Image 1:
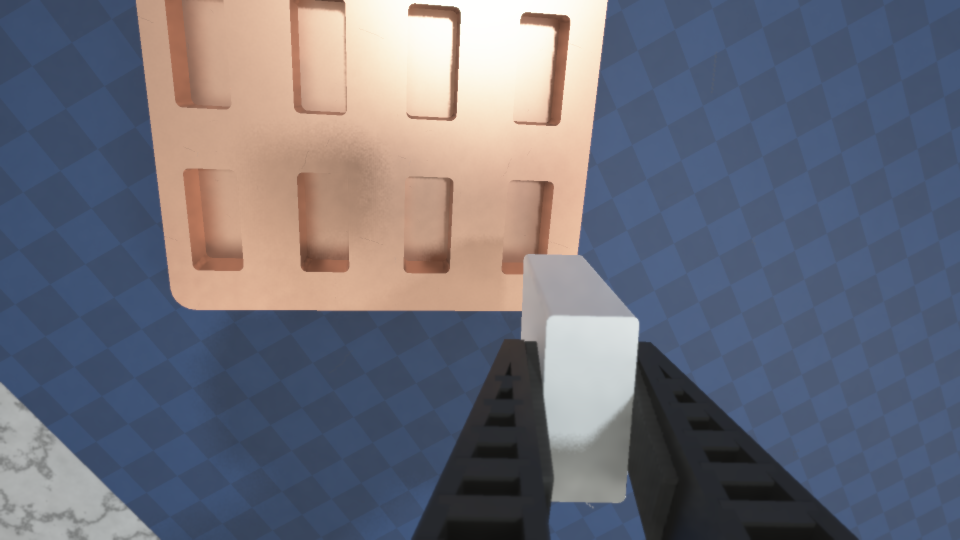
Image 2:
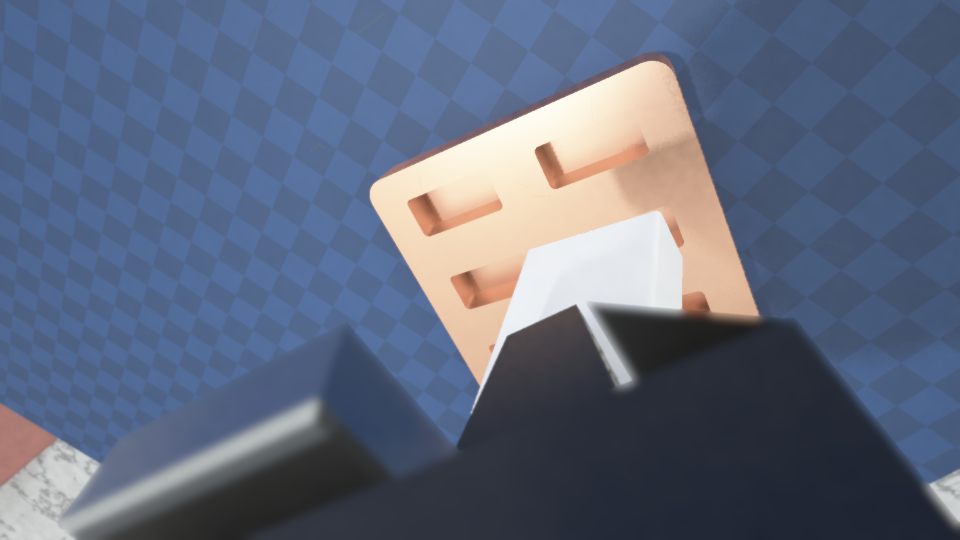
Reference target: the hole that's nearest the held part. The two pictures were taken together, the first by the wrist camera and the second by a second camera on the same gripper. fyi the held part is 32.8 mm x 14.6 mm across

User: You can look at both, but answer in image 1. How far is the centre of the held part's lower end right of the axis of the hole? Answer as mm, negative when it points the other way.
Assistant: -7.2
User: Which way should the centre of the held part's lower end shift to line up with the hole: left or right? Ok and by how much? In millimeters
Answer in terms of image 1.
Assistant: 7.2 mm right
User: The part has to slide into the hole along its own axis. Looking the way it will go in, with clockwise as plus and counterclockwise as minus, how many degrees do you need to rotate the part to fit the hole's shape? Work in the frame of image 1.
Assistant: +1.9°
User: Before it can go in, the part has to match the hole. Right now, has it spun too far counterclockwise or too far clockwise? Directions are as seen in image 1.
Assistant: counterclockwise
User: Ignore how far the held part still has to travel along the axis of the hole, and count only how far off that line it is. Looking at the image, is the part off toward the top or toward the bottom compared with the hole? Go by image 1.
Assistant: It's off toward the bottom of the image.
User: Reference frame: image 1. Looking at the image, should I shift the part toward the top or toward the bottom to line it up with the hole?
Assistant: Shift it toward the top of the image.
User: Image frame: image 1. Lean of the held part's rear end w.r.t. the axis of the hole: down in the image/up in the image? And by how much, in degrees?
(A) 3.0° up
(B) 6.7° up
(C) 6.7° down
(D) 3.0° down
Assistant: B
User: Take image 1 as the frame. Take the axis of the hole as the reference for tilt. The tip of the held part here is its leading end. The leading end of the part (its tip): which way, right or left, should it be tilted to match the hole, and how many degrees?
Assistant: Left, 7.4°
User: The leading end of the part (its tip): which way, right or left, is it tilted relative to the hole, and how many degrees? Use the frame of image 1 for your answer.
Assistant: Right, 7.4°
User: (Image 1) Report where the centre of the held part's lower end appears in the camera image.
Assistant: (551, 319)
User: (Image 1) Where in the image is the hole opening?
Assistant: (527, 228)
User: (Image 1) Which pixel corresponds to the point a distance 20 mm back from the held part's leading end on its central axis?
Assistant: (562, 348)
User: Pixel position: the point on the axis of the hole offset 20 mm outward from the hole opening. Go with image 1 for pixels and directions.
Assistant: (540, 245)
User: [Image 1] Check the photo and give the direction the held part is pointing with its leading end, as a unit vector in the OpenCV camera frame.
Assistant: [0.00, -0.20, 0.98]
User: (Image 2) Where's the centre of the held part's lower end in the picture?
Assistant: (602, 255)
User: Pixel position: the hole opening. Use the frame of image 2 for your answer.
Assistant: (590, 151)
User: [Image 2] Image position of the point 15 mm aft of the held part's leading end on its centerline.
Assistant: (593, 298)
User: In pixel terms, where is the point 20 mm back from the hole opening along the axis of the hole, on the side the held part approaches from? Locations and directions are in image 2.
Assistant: (584, 172)
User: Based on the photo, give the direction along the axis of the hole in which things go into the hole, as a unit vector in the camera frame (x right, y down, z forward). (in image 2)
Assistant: [0.25, -0.48, 0.84]
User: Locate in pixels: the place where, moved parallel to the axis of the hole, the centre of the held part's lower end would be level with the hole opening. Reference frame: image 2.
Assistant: (614, 163)
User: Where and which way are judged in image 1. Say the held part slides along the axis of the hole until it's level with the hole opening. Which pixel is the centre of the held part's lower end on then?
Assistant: (507, 244)
